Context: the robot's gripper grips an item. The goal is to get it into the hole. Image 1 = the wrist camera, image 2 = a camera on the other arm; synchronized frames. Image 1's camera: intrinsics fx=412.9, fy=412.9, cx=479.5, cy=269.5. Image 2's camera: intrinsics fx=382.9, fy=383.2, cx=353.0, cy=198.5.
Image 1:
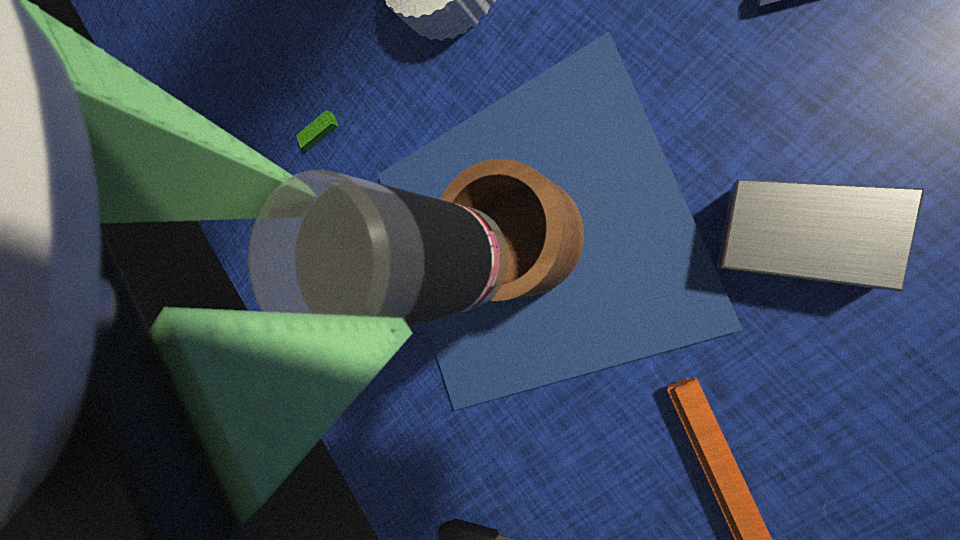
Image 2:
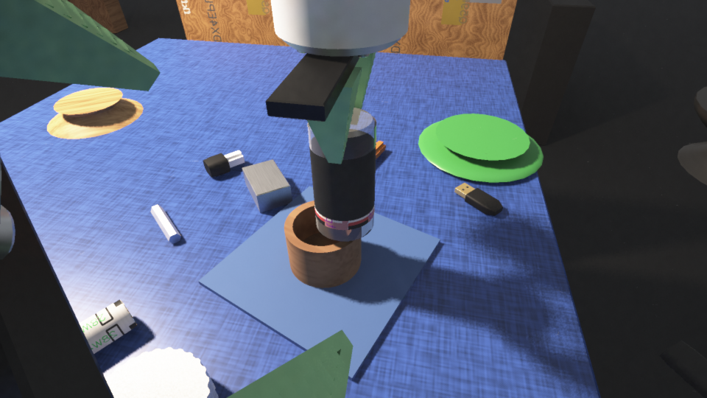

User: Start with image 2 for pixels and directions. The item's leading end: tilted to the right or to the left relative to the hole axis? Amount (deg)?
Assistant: 0°

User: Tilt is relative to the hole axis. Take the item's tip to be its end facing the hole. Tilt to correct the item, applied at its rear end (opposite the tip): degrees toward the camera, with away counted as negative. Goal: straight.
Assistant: 4°

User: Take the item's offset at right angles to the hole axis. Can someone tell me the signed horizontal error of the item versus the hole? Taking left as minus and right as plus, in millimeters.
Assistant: +13.7 mm

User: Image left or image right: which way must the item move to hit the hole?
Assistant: Image left

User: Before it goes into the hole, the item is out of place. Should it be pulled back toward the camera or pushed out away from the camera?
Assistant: Pushed out

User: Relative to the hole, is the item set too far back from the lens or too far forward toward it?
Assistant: Too far forward toward the lens, 3.8 mm.

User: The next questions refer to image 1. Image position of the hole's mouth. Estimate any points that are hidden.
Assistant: (492, 230)

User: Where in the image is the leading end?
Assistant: (461, 258)

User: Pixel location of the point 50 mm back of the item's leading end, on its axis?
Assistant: (370, 260)

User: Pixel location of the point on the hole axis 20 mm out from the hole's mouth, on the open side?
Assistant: (464, 224)

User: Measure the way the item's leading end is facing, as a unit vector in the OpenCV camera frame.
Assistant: [0.38, -0.03, 0.92]

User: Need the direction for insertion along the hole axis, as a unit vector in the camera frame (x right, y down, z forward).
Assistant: [0.43, 0.00, 0.90]

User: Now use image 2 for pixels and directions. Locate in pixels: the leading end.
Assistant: (345, 224)

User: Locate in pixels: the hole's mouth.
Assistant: (322, 224)

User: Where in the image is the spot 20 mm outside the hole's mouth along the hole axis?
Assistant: (321, 199)

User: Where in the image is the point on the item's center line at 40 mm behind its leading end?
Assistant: (343, 168)

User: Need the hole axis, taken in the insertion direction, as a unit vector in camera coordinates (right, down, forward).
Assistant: [0.01, 0.77, 0.64]

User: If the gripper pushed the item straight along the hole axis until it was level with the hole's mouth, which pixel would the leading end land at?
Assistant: (345, 227)

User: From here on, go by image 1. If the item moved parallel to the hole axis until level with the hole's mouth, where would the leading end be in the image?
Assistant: (465, 258)
